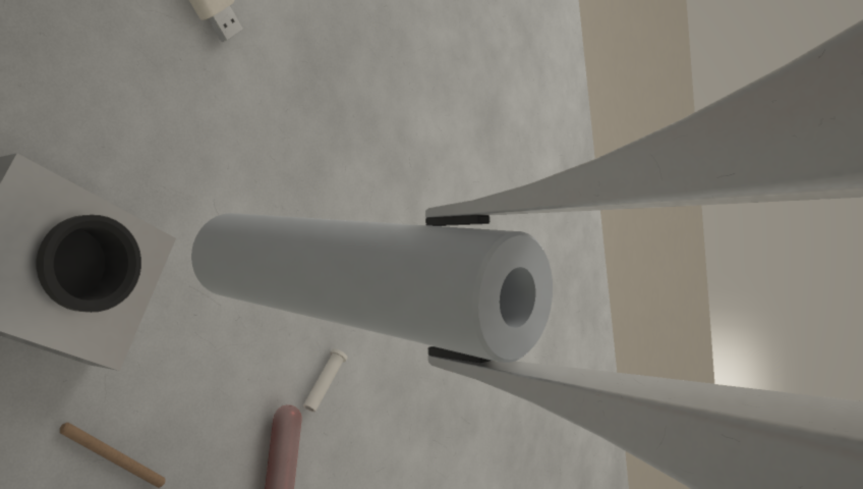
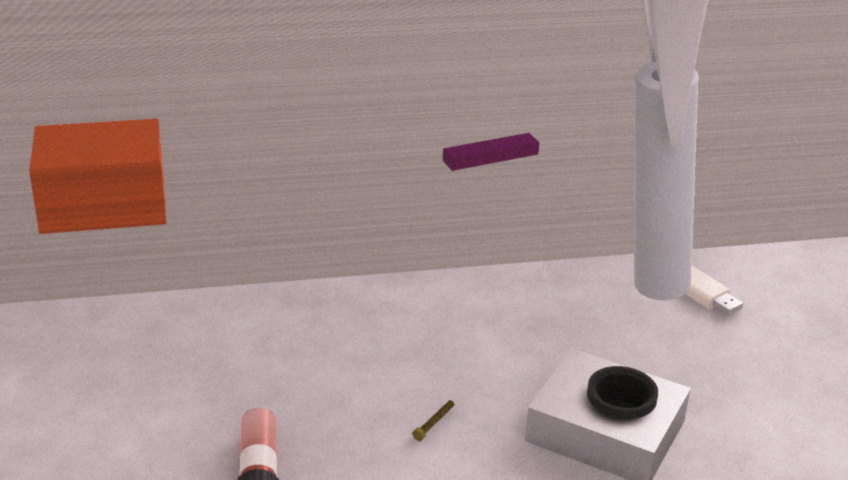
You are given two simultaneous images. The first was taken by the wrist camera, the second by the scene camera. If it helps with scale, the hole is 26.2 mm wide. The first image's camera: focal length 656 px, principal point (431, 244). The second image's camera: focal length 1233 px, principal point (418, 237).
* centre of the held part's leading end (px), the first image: (231, 254)
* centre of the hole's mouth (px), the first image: (95, 263)
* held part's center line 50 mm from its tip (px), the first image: (330, 269)
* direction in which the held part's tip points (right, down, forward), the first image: [-0.72, -0.07, 0.69]
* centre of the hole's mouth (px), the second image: (623, 387)
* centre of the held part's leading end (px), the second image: (662, 282)
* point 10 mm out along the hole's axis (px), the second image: (625, 371)
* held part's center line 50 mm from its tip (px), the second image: (664, 193)
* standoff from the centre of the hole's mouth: 61.0 mm
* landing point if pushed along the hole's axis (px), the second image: (645, 385)
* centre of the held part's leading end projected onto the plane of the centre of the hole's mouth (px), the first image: (126, 255)
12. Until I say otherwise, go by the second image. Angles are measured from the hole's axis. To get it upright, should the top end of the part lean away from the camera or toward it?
away
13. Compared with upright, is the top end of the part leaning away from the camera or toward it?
toward
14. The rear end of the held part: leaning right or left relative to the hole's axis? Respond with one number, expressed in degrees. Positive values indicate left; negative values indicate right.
+6.4
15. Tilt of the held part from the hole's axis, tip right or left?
right
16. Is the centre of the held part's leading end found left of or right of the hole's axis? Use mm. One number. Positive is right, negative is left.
+10.5
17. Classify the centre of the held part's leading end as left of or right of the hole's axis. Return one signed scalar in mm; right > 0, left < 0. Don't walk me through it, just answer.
+10.5
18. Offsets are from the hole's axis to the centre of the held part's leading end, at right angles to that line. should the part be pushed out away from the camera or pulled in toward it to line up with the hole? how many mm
pulled in toward the camera, 4.7 mm
